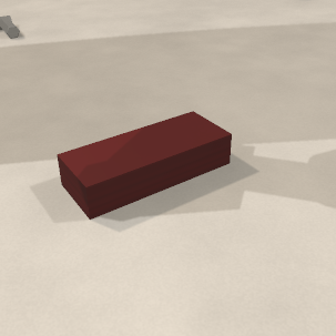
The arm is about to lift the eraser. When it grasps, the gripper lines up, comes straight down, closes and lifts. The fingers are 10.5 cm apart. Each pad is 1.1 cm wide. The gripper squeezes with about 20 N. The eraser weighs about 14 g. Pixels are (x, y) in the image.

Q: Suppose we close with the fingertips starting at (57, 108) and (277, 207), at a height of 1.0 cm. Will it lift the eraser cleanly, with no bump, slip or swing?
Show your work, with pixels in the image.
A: Way in: clear.
The fingers overlap it by 0.3 cm from their tips.
Width at the pads: 2.6 cm
Once gripped, the pads press on it about 10° from head-on.
Weight: about 14 g
Center of mass: (147, 159), 0.1 cm horizontally from the middle of where it's gripped
The pads can hold that.
Answer: Yes
